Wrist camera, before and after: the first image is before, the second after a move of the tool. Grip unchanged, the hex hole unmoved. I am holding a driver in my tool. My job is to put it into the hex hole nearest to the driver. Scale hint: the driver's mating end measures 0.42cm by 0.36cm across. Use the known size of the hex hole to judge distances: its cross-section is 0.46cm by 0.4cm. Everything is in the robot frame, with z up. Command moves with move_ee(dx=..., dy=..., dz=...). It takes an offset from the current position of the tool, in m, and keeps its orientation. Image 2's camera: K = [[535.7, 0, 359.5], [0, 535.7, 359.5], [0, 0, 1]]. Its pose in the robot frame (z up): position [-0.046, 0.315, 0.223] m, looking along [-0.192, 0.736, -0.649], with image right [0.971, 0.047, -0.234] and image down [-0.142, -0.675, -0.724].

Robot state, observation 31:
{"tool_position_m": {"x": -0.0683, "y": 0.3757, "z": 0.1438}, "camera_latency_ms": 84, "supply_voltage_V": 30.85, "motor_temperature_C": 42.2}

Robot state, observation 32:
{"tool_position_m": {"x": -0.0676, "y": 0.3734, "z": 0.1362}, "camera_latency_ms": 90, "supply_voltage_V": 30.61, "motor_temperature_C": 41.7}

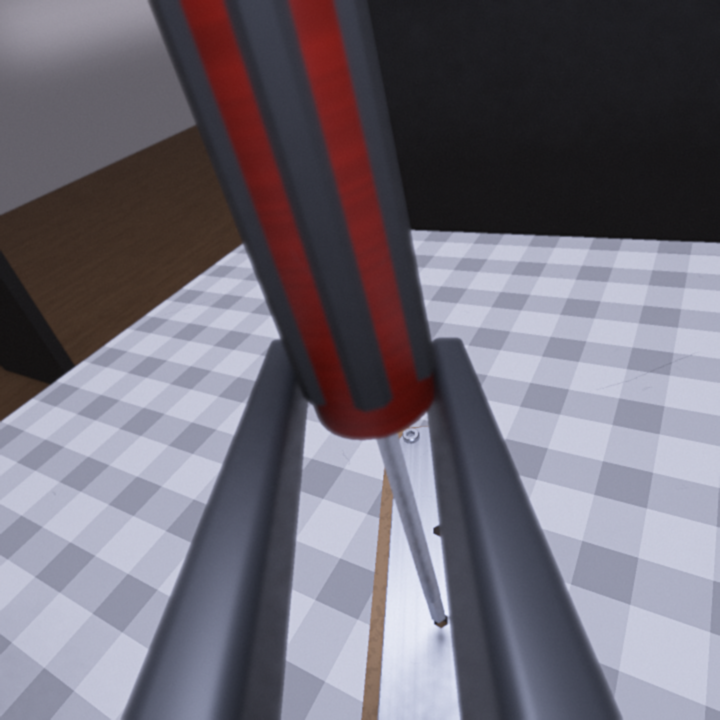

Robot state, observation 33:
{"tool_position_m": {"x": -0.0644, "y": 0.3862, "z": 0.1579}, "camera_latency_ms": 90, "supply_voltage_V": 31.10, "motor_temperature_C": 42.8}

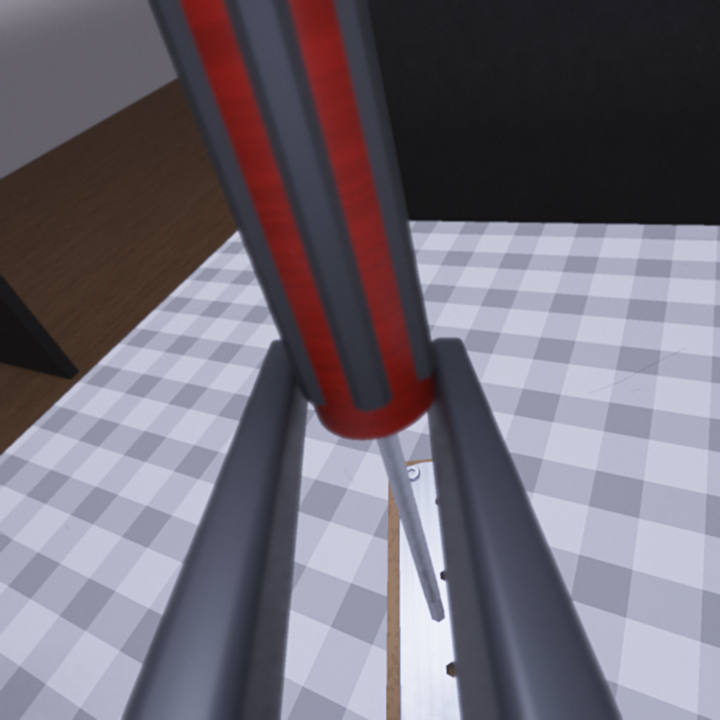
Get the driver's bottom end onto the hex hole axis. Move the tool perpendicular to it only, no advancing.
move_ee(dx=-0.0001, dy=-0.0034, dz=0.0000)
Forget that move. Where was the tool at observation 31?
{"x": -0.0683, "y": 0.3757, "z": 0.1438}
